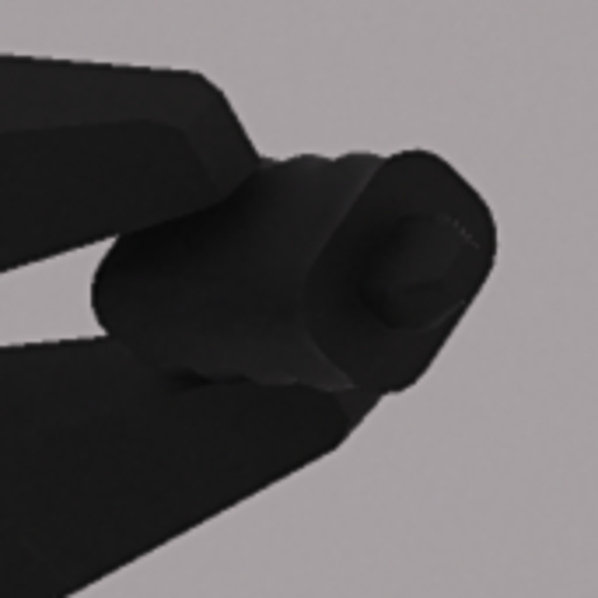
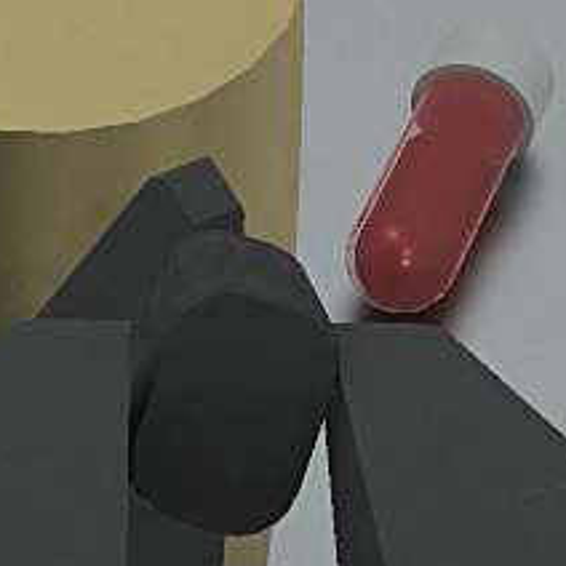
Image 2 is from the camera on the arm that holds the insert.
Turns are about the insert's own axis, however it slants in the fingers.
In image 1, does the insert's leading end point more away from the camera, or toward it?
Toward
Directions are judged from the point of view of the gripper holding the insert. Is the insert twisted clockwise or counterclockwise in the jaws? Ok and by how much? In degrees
Clockwise, 17°
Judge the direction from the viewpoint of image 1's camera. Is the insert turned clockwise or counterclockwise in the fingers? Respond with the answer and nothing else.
Counterclockwise
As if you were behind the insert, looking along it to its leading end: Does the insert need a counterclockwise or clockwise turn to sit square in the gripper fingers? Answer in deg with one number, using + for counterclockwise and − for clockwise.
17
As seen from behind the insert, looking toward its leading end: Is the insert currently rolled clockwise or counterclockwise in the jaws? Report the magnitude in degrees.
Clockwise, 17°
